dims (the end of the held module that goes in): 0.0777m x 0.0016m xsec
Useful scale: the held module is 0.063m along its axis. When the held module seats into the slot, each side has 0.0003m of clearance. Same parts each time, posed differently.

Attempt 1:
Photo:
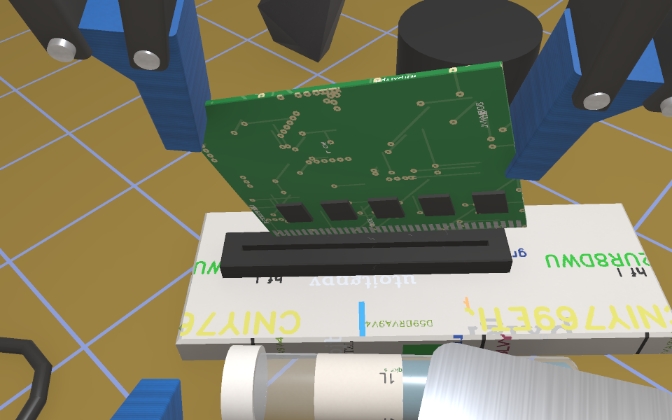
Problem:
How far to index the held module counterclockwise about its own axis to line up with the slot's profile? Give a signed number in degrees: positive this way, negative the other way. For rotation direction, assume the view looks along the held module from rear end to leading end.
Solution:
11

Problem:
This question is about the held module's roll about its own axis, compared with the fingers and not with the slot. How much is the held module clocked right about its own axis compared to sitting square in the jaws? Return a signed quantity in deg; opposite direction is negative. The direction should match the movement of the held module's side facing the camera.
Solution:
-7

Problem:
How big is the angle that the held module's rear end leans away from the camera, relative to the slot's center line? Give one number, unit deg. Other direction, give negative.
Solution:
-12

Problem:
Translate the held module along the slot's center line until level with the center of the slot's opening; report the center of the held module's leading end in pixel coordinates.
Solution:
[390, 254]

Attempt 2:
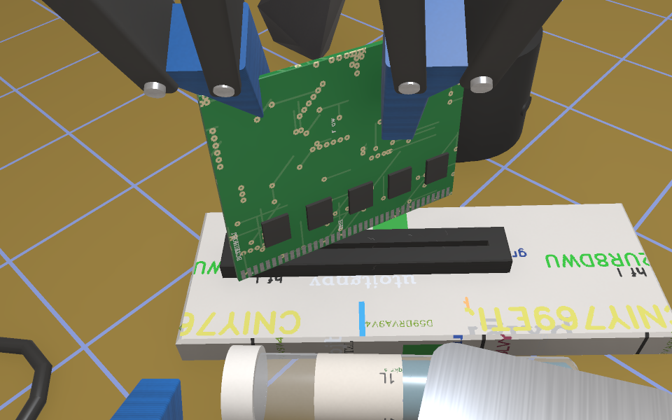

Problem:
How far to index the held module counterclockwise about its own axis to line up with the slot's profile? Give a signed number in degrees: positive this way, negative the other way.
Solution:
-29

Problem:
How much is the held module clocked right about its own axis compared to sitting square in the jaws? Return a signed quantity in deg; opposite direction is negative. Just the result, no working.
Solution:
31

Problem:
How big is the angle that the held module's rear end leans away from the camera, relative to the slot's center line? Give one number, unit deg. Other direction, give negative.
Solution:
4

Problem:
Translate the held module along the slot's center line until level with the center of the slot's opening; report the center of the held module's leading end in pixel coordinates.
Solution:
[351, 237]
